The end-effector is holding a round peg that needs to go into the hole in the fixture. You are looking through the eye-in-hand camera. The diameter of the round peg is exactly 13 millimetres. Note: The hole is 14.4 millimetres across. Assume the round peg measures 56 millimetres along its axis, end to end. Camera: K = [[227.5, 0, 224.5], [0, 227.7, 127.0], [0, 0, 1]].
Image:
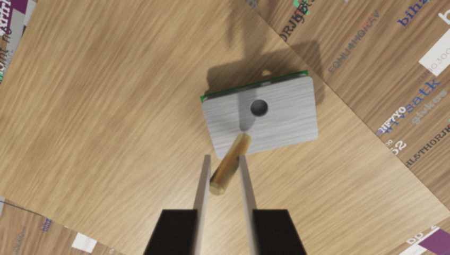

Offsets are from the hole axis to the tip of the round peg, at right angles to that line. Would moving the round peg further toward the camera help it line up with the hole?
Yes

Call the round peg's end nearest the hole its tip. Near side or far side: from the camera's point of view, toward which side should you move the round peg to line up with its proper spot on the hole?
Near side

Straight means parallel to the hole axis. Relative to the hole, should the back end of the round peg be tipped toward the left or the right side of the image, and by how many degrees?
Toward the right side, 30 degrees

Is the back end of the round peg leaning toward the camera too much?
No

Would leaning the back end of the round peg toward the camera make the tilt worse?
No

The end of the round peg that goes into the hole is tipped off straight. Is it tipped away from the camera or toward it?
toward

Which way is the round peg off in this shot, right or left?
It's off to the left.
